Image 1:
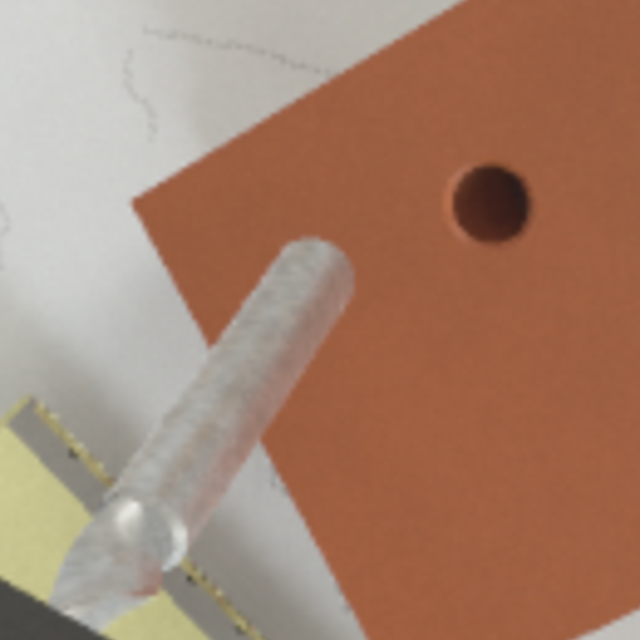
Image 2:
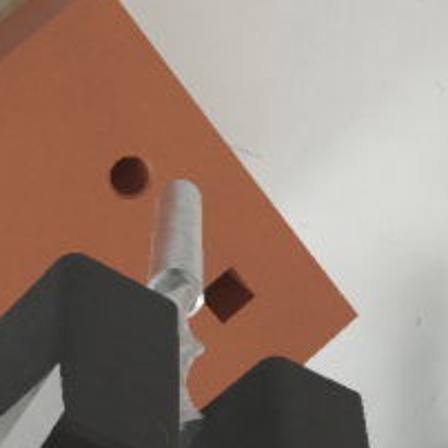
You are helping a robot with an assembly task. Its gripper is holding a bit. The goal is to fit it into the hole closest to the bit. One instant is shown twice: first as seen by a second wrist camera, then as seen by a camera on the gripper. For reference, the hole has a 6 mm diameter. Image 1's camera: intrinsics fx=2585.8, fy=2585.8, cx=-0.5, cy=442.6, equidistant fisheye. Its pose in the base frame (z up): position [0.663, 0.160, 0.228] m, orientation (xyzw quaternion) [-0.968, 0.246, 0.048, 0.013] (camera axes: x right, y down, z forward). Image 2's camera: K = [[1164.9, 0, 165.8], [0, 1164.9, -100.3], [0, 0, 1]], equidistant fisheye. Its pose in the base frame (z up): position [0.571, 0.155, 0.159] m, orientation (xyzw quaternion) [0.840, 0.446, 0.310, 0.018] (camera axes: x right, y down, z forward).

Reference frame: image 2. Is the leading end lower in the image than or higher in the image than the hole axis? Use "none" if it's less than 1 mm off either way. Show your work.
Leading end at [178, 199], hole at [130, 176]
Gap along the axis ≈ 28.4 mm
Pushed straight in, it lands at [115, 151]
Its miss has a component of 25.9 px up in the image
Scale that way ≈ 6.71 px/mm
Offset = 25.9 / 6.71 = 3.9 mm
Answer: Higher
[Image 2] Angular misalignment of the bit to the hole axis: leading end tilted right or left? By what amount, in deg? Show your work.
Leading end at [178, 199]
30 mm back along its center line: [175, 287]
If it were straight, that would be at [277, 272]
The difference has a component of 96.4 px left
At about 9.77 px/mm, that's 96.4 / 9.77 = 9.9 mm
Its tail end leans asin(9.9 / 30) = 19° that way, so its leading end points right
Answer: 19° right
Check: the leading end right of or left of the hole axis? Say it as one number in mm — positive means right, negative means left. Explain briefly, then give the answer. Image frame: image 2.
Leading end at [178, 199], hole at [130, 176]
Gap along the axis ≈ 28.4 mm
Pushed straight in, it lands at [115, 151]
Its miss has a component of 14.9 px left
Scale that way ≈ 6.7 px/mm
Offset = 14.9 / 6.7 = 2.2 mm
Answer: -2.2
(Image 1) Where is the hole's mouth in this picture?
[488, 205]
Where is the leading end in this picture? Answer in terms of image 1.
[318, 272]
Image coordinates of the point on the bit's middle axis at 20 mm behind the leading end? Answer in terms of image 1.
[215, 423]
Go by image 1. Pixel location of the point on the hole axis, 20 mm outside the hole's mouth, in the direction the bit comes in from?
[414, 233]
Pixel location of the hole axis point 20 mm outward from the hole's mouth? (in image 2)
[174, 211]
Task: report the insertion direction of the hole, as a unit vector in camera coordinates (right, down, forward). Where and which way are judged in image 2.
[-0.31, 0.00, 0.95]
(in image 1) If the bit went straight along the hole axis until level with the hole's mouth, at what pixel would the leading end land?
[436, 226]
